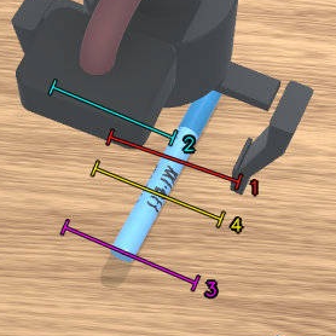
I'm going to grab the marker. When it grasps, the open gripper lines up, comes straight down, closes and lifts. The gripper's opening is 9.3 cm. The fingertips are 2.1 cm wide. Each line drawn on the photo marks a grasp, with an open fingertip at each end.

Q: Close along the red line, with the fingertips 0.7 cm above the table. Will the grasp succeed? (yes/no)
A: yes
